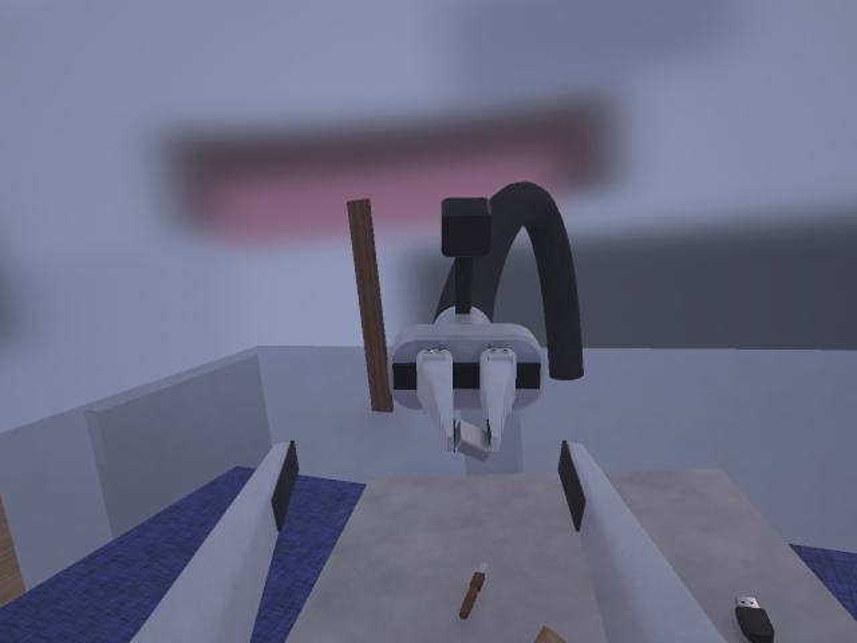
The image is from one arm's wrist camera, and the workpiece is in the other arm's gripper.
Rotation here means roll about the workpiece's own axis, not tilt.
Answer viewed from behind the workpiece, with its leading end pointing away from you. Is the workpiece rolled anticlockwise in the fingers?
yes
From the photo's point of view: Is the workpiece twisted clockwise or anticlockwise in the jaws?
clockwise
